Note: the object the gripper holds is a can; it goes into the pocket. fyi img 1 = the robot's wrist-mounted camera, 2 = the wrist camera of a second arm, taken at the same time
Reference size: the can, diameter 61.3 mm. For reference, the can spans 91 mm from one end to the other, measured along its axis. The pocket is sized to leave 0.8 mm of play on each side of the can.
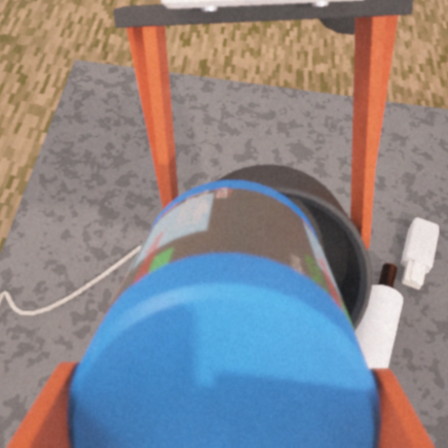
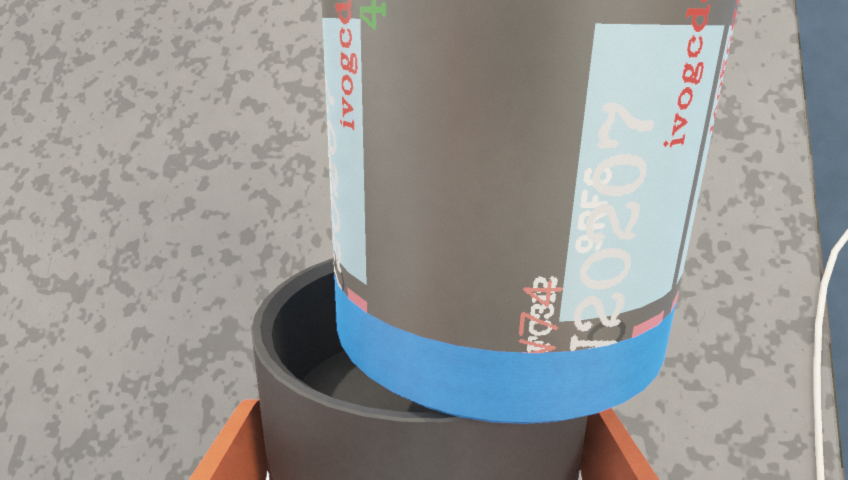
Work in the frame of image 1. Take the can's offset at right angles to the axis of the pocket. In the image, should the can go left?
No
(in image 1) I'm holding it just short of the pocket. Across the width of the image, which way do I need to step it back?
To the right.
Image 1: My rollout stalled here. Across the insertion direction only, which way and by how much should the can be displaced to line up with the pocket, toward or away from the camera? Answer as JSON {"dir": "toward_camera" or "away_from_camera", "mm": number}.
{"dir": "away_from_camera", "mm": 9}
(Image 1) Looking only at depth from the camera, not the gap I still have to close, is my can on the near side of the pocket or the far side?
It's on the near side.
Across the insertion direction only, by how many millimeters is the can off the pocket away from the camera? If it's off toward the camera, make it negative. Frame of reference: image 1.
-9 mm
